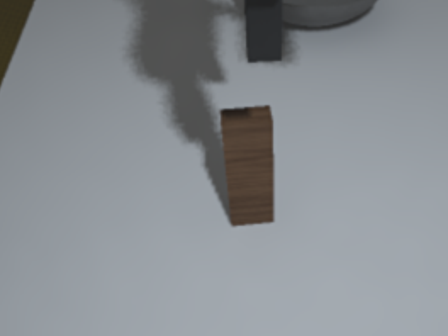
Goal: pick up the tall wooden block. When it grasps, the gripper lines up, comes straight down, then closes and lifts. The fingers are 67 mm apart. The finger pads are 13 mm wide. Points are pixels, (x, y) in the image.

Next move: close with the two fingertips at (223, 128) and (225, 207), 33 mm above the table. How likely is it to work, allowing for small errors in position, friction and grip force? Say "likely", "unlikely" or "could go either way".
likely
